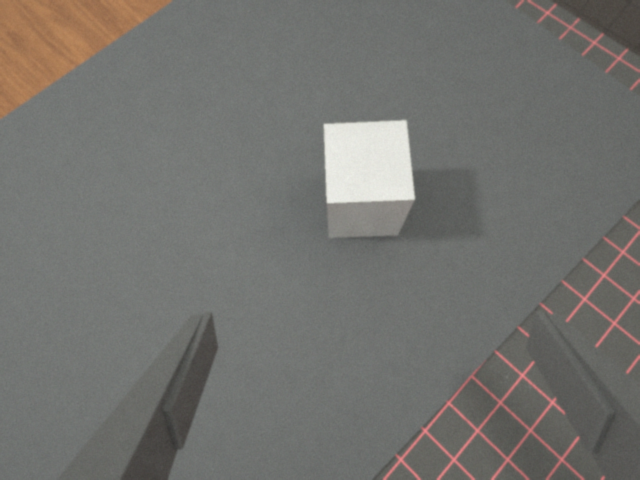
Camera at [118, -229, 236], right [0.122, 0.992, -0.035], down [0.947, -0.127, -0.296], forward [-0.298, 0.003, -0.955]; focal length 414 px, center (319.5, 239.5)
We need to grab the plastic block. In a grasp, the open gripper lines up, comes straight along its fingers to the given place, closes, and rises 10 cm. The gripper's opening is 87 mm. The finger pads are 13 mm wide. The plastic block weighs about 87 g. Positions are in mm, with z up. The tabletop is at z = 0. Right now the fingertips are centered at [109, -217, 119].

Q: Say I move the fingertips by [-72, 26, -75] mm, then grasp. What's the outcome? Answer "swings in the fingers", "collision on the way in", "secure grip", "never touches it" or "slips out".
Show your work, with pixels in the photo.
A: Open fingertips: [299, 191] and [473, 189]
Their height above the table: 44 mm
Way in: clear.
The fingers overlap it by 15 mm from their tips.
Width at the pads: 41 mm
Once gripped, the pads press on it head-on.
Weight: about 87 g
Center of mass: [364, 184]
The pads can hold that.
Answer: secure grip

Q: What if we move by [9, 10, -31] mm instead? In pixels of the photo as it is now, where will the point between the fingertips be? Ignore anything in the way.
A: [395, 359]

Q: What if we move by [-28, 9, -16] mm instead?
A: [379, 246]

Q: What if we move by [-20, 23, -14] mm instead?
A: [428, 263]

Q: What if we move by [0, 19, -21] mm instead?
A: [423, 327]

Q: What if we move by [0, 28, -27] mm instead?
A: [445, 326]

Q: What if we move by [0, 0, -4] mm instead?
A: [369, 330]

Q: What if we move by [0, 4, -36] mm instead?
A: [373, 336]

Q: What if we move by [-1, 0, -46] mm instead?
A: [360, 337]
